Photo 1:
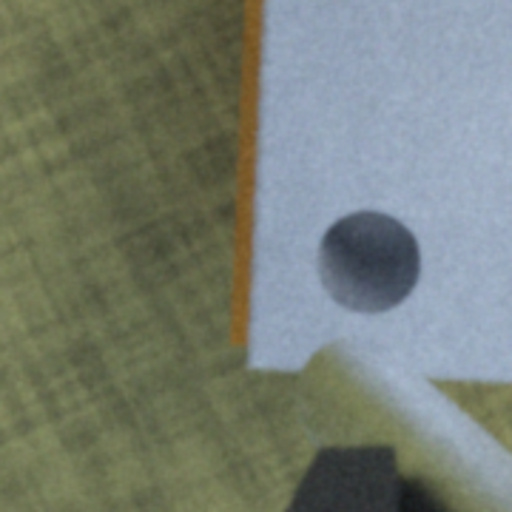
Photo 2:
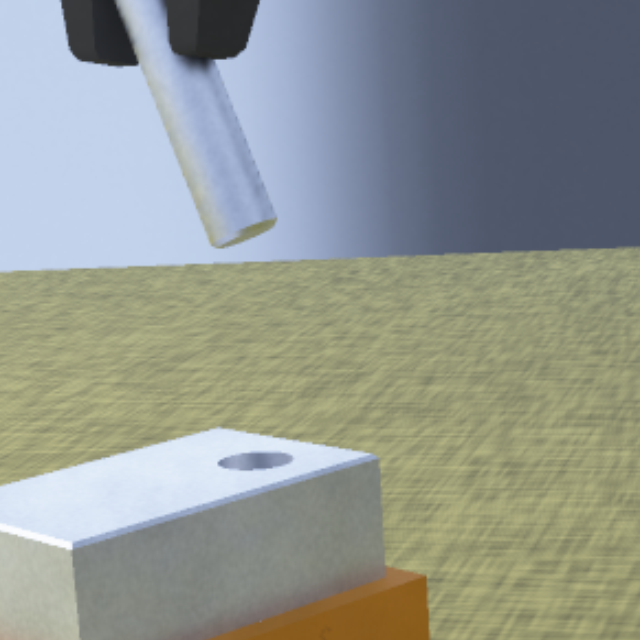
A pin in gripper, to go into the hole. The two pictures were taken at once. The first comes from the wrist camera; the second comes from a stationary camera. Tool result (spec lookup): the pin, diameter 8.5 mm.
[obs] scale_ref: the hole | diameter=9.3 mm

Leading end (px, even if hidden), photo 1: (347, 390)
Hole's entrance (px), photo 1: (368, 262)
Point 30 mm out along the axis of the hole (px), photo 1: (345, 392)
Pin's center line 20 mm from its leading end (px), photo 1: (443, 488)
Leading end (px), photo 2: (246, 237)
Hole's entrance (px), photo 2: (256, 460)
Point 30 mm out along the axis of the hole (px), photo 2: (238, 215)
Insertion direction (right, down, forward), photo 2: [0.10, 0.97, 0.22]
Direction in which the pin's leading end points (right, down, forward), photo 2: [0.36, 0.93, -0.05]
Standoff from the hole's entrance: 0.0273 m
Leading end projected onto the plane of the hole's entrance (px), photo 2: (261, 459)
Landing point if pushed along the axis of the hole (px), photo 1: (368, 272)
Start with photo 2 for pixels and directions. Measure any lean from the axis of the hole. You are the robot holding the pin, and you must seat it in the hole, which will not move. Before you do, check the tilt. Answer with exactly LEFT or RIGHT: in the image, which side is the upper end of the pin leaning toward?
LEFT
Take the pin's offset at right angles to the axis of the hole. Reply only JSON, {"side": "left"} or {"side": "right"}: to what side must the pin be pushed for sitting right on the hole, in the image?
{"side": "left"}
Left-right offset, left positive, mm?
-0.7 mm
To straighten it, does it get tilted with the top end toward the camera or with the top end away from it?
Top toward
